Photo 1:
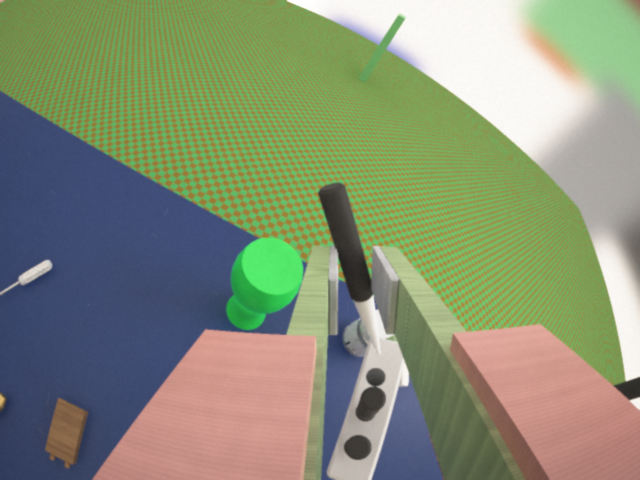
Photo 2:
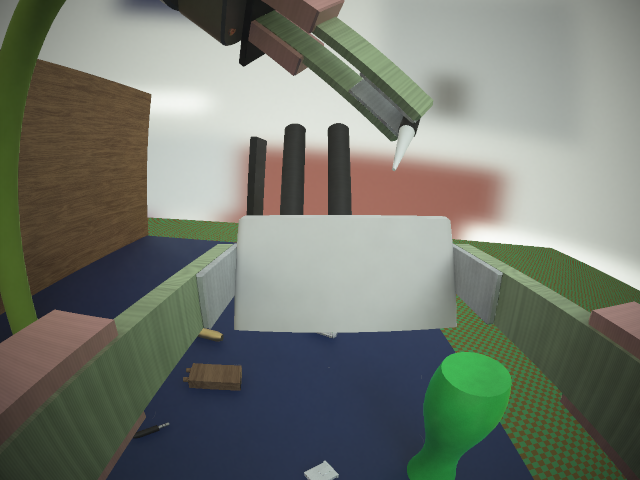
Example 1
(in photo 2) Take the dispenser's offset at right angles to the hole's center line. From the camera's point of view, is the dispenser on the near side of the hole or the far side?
The far side.

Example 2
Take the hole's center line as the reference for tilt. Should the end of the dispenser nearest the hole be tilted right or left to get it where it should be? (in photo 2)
right

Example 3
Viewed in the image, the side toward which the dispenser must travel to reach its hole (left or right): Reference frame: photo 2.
Left

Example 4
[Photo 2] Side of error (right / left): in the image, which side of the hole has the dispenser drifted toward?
Right

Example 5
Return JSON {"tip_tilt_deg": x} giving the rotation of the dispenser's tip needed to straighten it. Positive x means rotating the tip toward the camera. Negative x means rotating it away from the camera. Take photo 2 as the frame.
{"tip_tilt_deg": -27}
